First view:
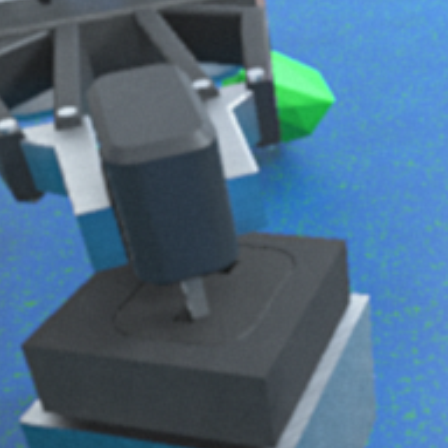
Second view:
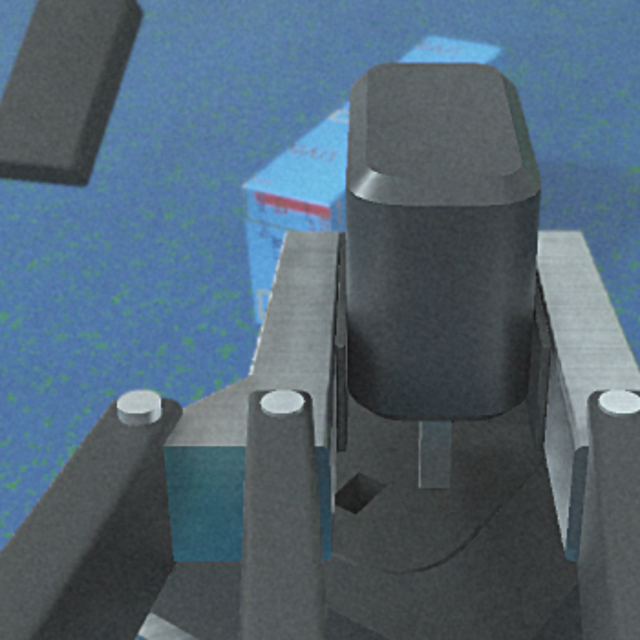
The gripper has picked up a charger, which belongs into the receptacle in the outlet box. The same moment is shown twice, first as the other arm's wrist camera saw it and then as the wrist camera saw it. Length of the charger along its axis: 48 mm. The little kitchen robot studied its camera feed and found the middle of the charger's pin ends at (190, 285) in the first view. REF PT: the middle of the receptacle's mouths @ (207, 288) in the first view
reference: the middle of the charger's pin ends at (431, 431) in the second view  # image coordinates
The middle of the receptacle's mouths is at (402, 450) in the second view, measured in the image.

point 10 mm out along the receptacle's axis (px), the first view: (201, 254)
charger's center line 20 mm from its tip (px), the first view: (173, 216)
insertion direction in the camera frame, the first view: [0.06, 0.85, 0.53]
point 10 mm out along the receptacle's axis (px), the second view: (400, 395)
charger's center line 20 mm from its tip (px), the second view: (434, 310)
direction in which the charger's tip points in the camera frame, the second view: [0.00, 0.88, 0.48]
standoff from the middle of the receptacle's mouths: 3 mm
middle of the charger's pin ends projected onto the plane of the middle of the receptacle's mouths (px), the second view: (431, 446)
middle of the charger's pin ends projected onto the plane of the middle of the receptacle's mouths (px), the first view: (191, 294)
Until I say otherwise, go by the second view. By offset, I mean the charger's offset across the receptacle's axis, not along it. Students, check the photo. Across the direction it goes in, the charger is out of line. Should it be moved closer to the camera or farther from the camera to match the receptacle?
Closer
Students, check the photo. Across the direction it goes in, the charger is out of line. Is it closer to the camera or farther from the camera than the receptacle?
Farther
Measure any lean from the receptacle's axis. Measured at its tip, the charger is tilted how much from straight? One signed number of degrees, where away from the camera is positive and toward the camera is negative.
-4°
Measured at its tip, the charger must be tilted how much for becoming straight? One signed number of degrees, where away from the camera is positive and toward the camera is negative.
+4°
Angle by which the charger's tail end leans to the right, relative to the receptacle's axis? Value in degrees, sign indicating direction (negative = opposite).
2
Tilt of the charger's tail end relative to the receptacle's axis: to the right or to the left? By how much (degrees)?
2° right
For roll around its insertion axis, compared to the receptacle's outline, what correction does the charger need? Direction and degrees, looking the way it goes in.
Clockwise 36°
